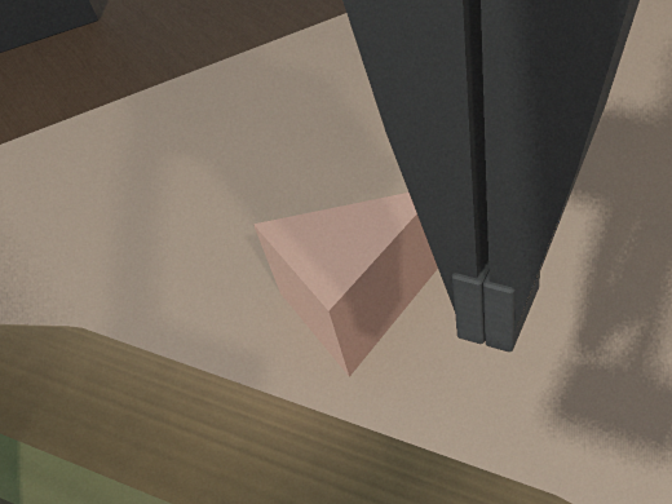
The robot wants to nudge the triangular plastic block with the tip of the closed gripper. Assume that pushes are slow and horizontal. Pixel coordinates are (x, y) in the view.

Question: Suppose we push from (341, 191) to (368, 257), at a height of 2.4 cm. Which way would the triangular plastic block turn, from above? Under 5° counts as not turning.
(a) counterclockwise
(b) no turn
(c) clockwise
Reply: c
